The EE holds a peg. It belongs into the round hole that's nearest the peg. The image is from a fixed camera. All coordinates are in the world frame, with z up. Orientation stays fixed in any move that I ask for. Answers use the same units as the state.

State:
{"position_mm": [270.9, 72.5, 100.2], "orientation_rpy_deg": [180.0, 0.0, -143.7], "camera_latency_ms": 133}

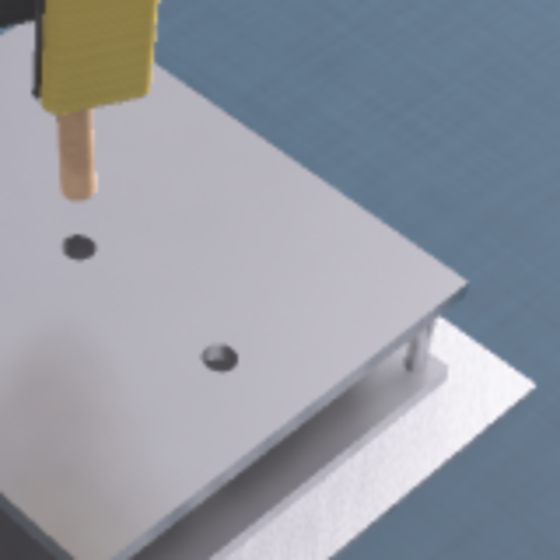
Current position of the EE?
[270.9, 72.5, 100.2]

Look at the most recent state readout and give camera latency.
133 ms

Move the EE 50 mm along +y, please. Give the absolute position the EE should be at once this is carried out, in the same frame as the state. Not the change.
[270.9, 122.5, 100.2]
